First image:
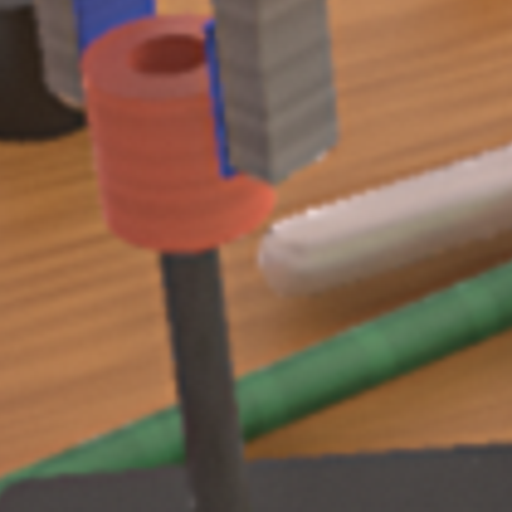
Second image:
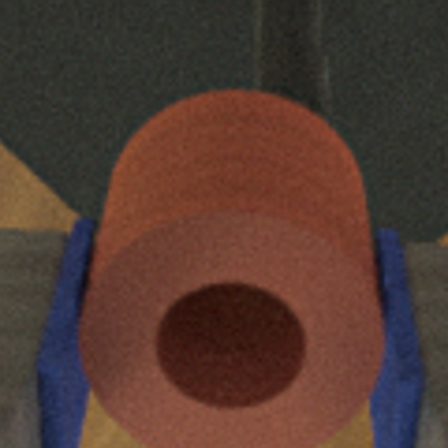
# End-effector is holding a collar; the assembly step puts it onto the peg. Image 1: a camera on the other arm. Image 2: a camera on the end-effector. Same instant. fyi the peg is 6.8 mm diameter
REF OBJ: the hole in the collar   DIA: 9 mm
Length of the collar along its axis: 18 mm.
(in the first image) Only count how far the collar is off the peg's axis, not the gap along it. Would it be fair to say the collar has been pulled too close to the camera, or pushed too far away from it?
pulled
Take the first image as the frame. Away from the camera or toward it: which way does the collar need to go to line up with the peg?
away
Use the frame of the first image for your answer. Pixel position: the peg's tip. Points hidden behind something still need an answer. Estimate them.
x=187, y=241
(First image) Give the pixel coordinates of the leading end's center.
x=189, y=207
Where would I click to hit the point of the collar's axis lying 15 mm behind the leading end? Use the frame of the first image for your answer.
x=173, y=82
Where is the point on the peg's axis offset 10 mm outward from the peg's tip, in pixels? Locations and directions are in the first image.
x=177, y=162
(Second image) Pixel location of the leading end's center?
x=236, y=208
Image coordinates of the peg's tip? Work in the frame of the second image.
x=297, y=202
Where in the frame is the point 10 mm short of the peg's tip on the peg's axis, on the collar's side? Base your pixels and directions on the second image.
x=301, y=266
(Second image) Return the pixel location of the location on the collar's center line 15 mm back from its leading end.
x=231, y=319
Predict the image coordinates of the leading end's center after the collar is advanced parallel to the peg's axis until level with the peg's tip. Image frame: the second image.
x=237, y=161
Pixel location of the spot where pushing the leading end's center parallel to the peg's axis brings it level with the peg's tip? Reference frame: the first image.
x=196, y=268
